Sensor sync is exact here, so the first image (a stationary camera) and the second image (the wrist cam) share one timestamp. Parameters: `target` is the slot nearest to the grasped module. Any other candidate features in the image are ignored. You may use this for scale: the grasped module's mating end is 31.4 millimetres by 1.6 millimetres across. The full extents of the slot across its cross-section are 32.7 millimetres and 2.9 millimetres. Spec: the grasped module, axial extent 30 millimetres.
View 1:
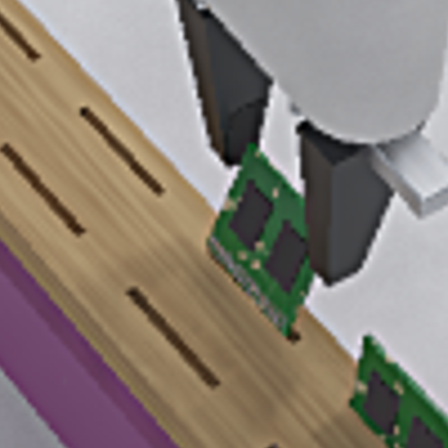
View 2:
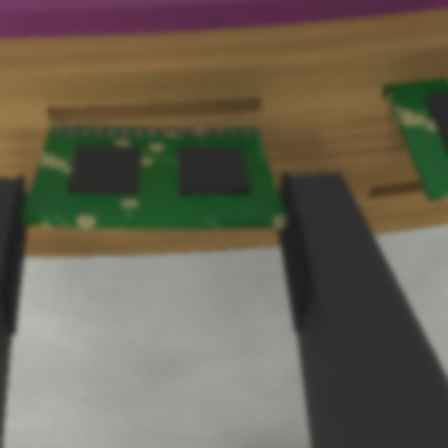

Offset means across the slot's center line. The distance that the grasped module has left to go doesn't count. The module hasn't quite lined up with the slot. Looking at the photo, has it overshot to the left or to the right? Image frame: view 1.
It has overshot to the left.
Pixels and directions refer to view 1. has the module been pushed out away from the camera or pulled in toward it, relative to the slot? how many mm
pulled in toward the camera, 1.3 mm
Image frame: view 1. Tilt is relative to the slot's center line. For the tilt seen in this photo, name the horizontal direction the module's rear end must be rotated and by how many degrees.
Left, 13°
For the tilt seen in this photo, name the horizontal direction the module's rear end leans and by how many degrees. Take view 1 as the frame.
Right, 13°
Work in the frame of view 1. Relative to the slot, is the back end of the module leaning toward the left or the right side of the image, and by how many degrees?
Toward the right side, 13 degrees
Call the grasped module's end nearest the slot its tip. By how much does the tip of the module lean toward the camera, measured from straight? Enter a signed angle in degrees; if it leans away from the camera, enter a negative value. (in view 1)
14°
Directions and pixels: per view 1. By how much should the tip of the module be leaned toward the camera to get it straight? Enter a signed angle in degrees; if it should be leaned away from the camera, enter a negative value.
-14°
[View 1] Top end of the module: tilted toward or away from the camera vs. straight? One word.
away
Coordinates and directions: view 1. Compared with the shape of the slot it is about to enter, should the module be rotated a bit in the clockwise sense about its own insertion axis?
No
